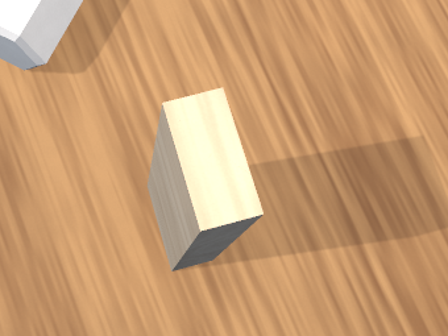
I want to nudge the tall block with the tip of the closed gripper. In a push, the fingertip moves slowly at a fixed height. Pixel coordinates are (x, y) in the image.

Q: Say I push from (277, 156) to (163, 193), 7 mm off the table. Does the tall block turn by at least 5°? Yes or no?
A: Yes
